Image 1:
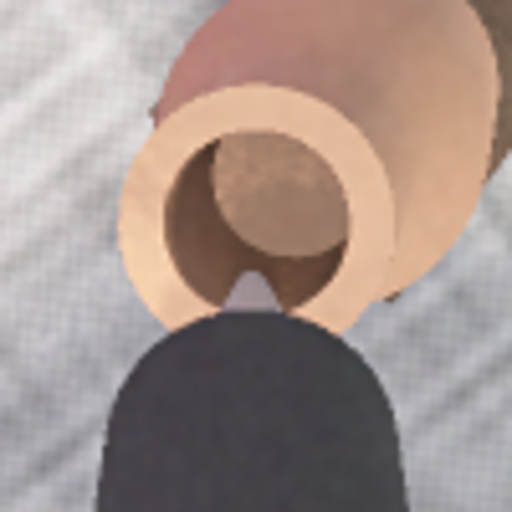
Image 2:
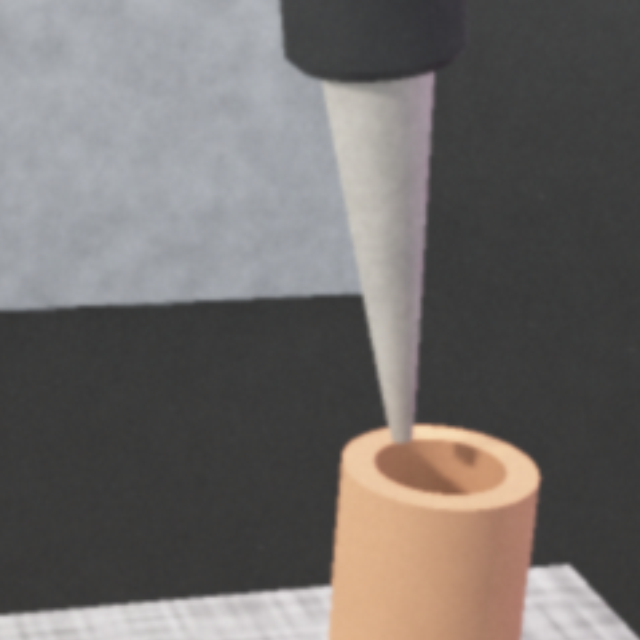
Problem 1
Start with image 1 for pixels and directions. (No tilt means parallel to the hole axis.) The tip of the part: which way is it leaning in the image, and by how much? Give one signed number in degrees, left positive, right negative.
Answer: 5°

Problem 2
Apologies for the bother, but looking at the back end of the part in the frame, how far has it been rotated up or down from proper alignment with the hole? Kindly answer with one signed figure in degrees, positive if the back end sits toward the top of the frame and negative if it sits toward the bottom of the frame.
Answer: -7°

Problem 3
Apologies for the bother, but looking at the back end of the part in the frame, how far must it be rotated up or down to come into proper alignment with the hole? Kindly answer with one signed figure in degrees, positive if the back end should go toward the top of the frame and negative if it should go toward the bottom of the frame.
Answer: +7°

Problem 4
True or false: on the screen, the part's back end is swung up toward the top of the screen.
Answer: False

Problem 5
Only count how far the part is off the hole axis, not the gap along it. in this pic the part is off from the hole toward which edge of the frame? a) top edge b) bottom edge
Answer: b
